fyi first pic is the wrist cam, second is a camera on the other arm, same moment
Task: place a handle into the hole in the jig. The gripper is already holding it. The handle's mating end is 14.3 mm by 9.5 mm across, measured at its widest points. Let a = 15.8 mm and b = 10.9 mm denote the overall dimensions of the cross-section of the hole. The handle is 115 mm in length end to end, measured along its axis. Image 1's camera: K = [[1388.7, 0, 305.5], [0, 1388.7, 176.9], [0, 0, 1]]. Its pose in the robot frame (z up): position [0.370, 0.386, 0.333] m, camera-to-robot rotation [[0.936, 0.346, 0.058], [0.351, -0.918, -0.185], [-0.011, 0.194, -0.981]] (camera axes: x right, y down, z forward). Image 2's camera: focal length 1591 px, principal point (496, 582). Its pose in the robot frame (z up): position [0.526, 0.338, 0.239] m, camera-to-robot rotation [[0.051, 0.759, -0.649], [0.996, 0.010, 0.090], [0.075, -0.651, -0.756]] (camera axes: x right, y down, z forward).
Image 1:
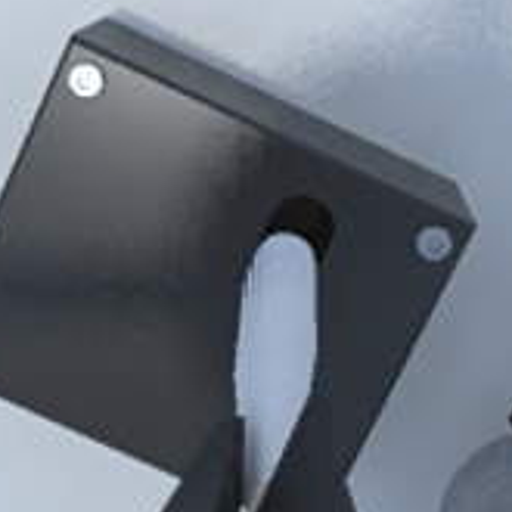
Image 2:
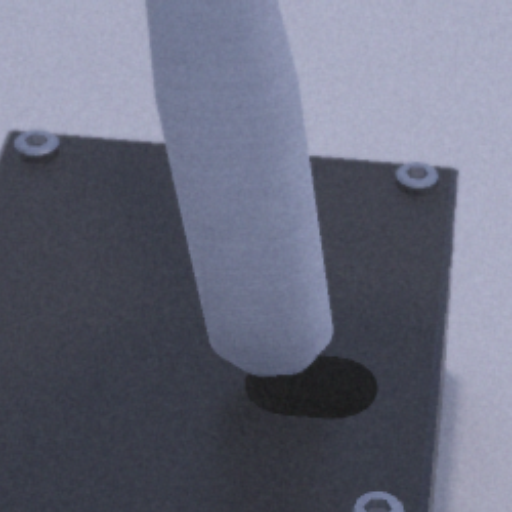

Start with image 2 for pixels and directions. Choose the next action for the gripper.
Swing the handle's rear end 6 degrees right and 3 degrees to the far side, pivoting on its leading end. Turn it 3 degrees clockwise, as seen from its rear end. Shift the handle 4 mm right and 1 mm to the near side. Then guide it straight in.

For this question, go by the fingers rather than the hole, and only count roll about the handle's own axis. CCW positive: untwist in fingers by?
+23°

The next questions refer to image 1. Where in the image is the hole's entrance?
(295, 240)

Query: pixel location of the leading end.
(279, 265)

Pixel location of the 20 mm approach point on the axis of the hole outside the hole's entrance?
(292, 272)

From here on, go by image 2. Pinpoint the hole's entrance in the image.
(311, 385)

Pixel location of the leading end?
(275, 358)

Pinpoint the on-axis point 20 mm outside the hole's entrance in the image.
(309, 249)

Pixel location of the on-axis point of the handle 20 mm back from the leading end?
(251, 224)

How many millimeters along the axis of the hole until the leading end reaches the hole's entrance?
3 mm

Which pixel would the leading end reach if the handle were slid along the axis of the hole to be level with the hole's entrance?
(276, 378)

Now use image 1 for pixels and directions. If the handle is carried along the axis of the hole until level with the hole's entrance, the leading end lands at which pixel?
(280, 260)

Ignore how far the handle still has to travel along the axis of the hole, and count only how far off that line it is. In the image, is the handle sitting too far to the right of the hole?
No

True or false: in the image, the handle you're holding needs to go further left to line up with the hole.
False

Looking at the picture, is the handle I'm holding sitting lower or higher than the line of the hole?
lower

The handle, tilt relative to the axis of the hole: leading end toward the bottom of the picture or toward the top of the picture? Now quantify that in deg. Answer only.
6 degrees up
